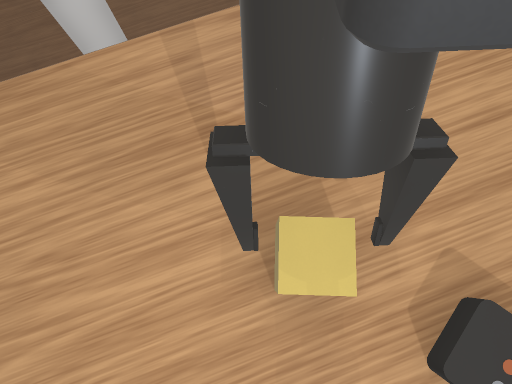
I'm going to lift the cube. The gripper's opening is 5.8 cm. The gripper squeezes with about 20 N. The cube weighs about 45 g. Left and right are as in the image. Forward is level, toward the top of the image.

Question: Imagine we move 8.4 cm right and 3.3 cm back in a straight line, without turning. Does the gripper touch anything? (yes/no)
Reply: yes
